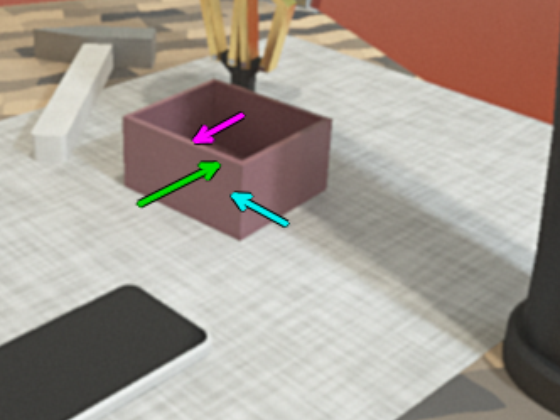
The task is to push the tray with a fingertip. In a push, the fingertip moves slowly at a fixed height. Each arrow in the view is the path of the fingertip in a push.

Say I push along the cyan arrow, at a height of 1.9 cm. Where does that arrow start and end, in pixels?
From (285, 223) to (234, 195)

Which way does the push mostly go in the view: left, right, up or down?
left

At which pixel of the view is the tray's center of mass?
(225, 161)

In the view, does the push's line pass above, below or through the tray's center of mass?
Below it

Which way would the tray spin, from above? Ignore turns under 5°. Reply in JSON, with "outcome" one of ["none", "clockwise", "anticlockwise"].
{"outcome": "clockwise"}
